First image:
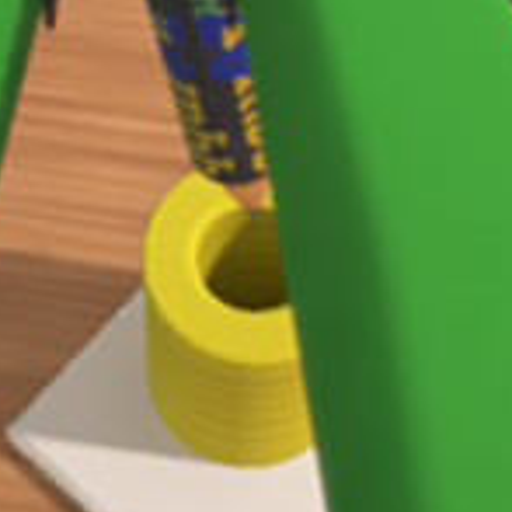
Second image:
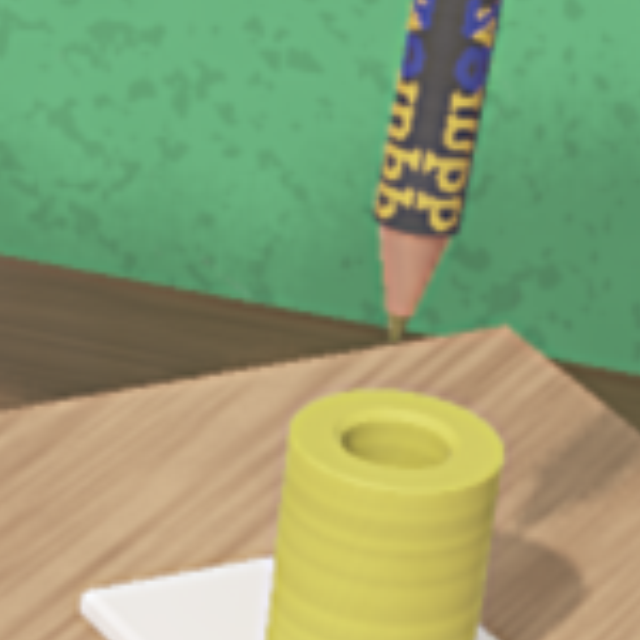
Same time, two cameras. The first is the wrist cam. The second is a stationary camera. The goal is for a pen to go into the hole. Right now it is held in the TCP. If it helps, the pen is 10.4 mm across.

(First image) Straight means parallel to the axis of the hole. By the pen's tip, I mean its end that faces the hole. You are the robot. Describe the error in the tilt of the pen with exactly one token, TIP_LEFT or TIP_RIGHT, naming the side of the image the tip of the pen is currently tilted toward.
TIP_RIGHT
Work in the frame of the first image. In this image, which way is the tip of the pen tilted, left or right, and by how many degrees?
Right, 8.5 degrees
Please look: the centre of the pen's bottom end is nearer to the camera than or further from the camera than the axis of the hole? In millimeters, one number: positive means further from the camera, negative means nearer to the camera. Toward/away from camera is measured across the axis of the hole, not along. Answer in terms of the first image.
-2.0
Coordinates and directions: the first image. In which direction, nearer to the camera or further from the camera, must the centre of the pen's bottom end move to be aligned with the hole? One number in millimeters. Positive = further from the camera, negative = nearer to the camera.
2.0
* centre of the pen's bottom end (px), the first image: (254, 214)
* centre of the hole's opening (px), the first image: (253, 253)
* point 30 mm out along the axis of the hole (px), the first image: (260, 113)
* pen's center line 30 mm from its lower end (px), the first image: (217, 59)
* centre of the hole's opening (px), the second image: (397, 438)
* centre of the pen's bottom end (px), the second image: (394, 340)
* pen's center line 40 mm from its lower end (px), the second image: (454, 20)
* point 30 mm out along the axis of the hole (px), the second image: (427, 215)
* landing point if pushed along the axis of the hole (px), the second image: (382, 433)
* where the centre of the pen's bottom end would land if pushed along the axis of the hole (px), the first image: (252, 269)
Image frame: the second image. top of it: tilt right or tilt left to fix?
left
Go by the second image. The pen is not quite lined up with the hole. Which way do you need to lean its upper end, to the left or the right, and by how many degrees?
To the left, 2.7°
